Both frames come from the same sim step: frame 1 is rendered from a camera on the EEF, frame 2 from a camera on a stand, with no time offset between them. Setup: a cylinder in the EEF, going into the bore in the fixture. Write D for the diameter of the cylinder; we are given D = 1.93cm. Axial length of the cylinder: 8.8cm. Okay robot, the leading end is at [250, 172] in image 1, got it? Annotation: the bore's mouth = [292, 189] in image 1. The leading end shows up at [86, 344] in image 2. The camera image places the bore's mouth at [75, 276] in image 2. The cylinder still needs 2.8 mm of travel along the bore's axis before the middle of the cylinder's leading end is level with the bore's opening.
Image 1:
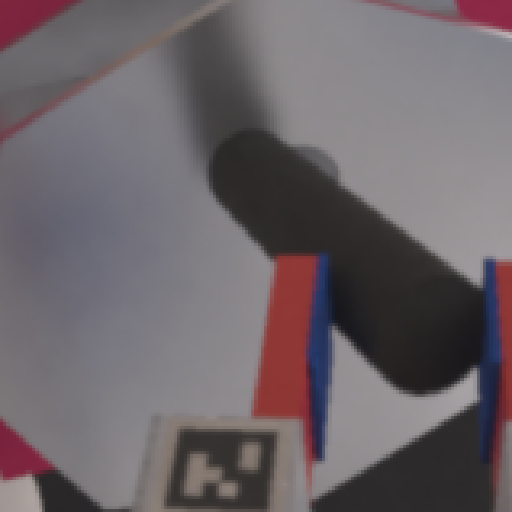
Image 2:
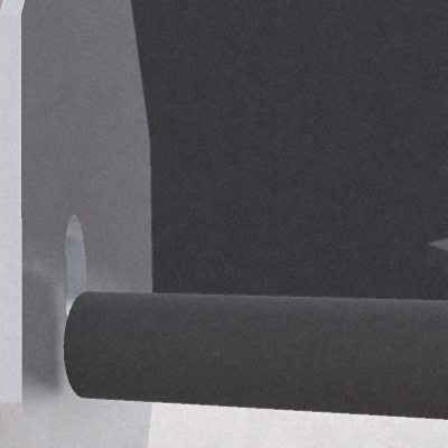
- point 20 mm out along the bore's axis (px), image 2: [182, 275]
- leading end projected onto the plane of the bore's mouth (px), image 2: [71, 344]
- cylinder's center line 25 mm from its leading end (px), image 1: [288, 206]
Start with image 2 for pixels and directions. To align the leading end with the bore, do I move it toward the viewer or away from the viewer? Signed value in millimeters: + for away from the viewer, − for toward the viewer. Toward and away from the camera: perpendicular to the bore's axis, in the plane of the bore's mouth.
5.1
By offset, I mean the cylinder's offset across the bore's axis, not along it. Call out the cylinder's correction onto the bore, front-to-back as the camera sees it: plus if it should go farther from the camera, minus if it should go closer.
+5.1 mm
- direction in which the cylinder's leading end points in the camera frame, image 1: [-0.49, -0.35, 0.80]
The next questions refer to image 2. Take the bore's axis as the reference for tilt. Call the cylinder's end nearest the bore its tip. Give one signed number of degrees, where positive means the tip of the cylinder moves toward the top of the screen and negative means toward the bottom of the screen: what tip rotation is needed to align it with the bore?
-2
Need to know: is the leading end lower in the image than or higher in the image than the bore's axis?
lower
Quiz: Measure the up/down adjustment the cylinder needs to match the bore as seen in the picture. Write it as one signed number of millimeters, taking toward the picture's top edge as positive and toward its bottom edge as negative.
+12.5 mm
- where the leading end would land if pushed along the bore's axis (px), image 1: [247, 165]
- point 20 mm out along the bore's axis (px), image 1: [321, 239]
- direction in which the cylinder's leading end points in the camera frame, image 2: [-0.88, 0.03, 0.47]
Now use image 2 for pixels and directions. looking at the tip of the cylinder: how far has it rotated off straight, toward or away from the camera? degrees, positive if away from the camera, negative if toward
+15°
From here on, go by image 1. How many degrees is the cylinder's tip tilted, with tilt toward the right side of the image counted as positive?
-8°
